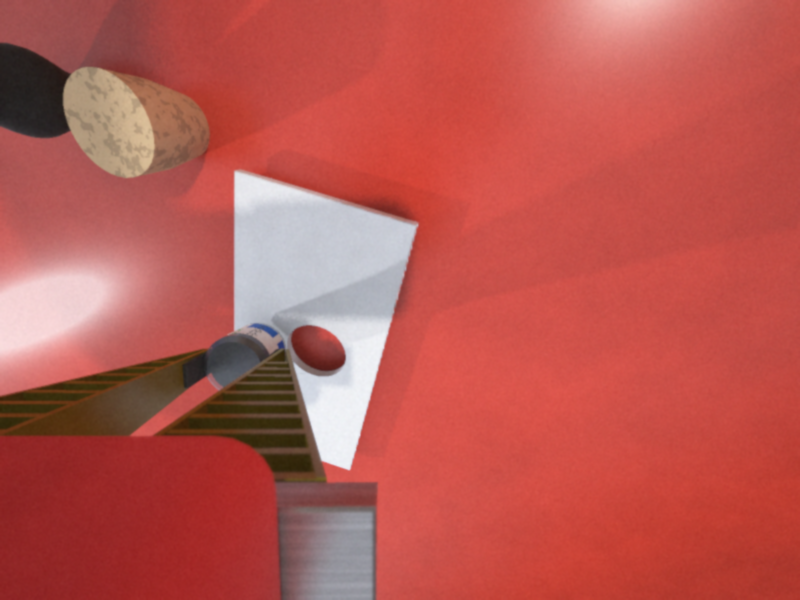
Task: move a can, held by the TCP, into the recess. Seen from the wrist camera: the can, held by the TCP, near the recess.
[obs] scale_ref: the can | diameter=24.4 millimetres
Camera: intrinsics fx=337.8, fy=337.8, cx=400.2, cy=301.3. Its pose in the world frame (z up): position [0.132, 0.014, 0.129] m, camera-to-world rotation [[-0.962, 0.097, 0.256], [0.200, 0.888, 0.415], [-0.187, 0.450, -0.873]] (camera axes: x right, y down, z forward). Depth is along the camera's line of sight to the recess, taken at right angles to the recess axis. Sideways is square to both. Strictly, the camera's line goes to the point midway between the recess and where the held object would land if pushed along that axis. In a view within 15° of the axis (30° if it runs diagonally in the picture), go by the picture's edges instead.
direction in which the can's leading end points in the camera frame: [-0.03, -0.15, 0.99]
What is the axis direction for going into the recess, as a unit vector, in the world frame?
[0.00, 0.00, -1.00]
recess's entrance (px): [316, 351]
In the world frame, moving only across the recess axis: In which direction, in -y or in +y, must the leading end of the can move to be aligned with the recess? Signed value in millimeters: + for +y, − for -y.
8.2
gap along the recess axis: 6.1 mm
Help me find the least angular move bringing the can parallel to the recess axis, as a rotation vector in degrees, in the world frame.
[-16, 16, 0]
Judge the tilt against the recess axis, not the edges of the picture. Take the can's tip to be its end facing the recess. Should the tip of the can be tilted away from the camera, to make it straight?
No
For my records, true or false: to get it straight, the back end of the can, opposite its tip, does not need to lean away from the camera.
False
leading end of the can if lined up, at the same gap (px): [310, 359]
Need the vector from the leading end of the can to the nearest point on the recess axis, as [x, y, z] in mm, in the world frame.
[-22.7, 8.2, 0.0]
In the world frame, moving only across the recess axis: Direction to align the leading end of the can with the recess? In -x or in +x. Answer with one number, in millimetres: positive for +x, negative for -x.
-22.7
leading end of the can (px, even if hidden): [260, 347]
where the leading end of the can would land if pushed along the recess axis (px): [268, 340]
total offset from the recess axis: 24.1 mm
